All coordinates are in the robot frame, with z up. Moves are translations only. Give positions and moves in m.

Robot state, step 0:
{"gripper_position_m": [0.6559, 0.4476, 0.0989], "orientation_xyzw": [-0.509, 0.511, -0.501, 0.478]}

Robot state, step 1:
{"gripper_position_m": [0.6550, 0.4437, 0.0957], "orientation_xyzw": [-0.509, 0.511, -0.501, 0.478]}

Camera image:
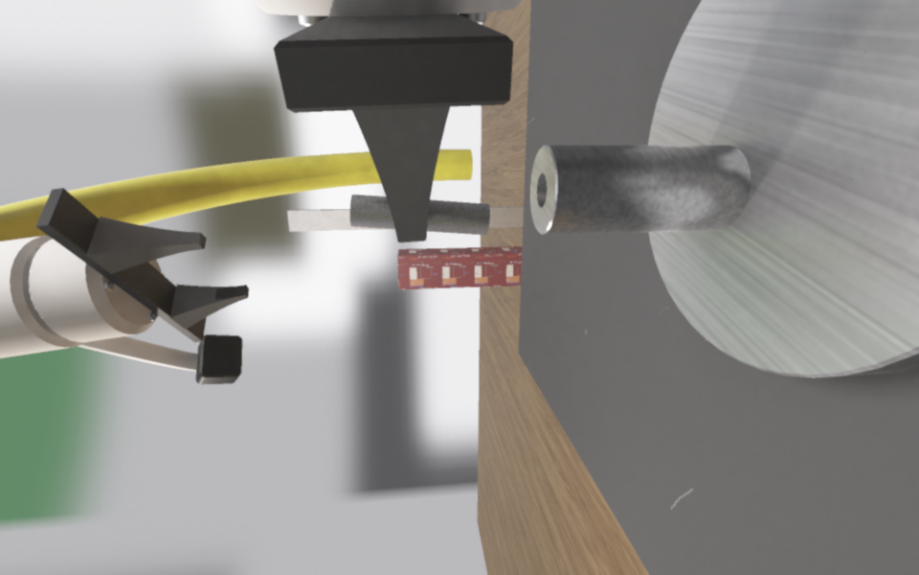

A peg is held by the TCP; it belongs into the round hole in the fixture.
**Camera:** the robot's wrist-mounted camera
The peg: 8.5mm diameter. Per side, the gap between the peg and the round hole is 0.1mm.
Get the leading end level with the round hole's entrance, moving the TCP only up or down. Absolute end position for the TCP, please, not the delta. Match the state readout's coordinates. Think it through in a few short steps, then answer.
Now at [0.6550, 0.4437, 0.0957]
Move by [0.0000, 0.0000, -0.0132]
x: 0.6550 + 0.0000 = 0.6550
y: 0.4437 + 0.0000 = 0.4437
z: 0.0957 - 0.0132 = 0.0825
Final answer: [0.6550, 0.4437, 0.0825]
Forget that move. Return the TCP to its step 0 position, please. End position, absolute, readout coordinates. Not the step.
[0.6559, 0.4476, 0.0989]
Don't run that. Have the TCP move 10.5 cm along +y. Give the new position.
[0.6550, 0.5487, 0.0957]
